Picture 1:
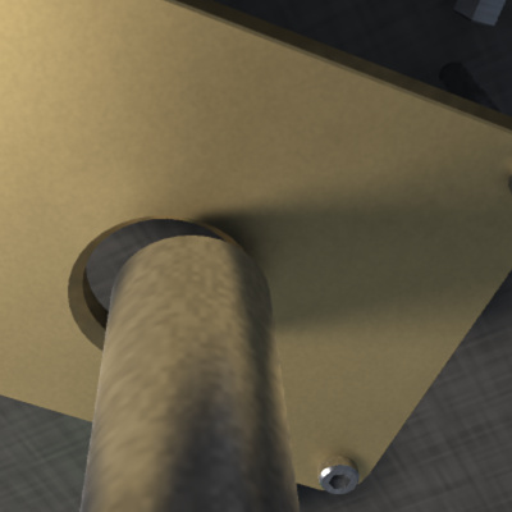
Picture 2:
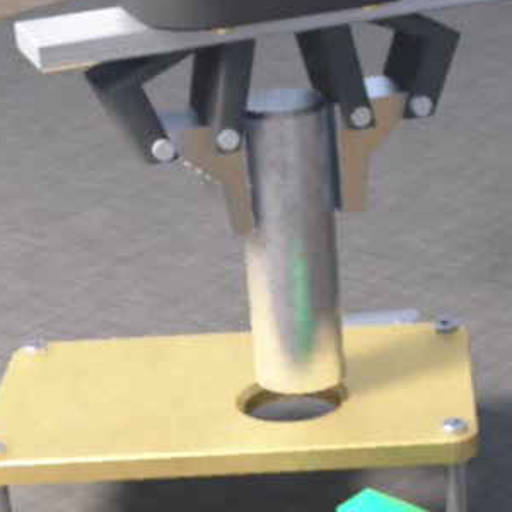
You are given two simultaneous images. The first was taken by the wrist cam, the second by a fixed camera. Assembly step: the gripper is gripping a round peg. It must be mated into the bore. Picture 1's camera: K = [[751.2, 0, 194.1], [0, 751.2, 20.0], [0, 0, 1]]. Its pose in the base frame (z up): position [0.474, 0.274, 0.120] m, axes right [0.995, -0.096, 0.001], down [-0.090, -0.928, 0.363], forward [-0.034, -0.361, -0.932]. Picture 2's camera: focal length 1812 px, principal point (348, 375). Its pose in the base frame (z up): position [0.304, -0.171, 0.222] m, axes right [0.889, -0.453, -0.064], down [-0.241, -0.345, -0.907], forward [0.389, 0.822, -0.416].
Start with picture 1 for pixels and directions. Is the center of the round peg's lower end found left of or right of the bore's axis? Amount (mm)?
Right, 3.8 mm
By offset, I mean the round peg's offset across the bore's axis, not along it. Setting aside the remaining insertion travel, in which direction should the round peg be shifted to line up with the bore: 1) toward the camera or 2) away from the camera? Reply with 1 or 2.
2
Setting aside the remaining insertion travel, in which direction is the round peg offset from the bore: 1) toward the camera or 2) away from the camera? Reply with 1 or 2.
1
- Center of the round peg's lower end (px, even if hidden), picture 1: (190, 293)
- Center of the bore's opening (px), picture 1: (164, 296)
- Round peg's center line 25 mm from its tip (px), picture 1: (190, 454)
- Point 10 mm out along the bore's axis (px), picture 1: (161, 349)
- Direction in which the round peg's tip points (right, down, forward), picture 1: [0.00, -0.36, 0.93]
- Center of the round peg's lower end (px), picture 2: (302, 379)
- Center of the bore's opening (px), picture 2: (292, 397)
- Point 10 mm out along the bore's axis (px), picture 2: (288, 360)
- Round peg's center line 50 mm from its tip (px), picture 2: (286, 186)
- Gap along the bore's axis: 2.8 mm
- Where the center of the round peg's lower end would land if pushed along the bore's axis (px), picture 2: (302, 389)
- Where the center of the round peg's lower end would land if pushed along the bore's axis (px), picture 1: (191, 280)
